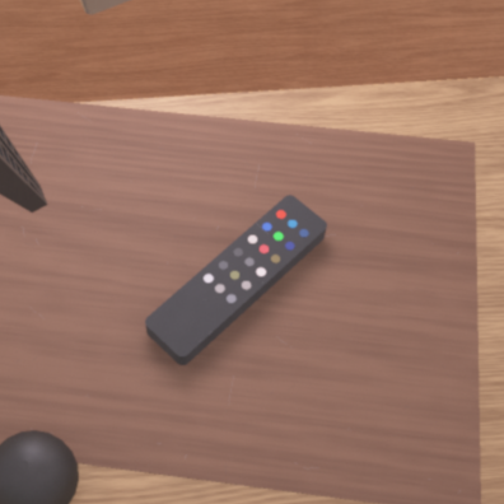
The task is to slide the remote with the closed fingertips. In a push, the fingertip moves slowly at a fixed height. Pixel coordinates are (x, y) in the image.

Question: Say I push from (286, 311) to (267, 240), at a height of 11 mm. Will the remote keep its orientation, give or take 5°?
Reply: No

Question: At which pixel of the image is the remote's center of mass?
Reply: (238, 277)

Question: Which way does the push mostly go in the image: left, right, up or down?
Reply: up
